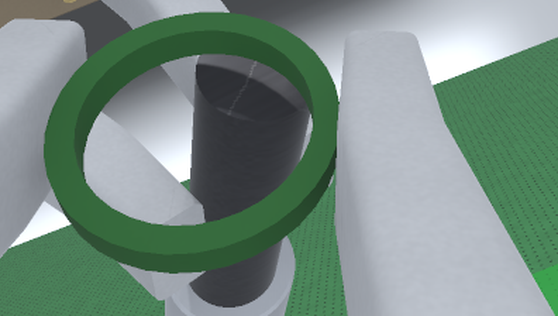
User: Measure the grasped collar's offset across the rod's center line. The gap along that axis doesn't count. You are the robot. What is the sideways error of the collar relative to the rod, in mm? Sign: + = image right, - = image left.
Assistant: -6.2 mm
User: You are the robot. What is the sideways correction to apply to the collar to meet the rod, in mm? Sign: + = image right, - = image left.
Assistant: +6.2 mm
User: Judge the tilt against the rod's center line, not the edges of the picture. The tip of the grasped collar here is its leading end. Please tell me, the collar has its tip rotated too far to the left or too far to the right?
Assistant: Too far to the right.
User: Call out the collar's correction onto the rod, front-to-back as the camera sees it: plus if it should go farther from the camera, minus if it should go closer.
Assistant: +13.7 mm
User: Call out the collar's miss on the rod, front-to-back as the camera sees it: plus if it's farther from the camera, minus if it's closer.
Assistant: -13.7 mm
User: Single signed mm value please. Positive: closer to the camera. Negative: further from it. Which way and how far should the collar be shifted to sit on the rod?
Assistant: -13.7
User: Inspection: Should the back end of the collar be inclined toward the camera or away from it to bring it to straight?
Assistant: The back end should be inclined 2° away from the camera.
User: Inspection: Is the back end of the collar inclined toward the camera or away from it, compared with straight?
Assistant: The back end is inclined 2° toward the camera.
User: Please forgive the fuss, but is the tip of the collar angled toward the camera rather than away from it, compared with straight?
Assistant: No
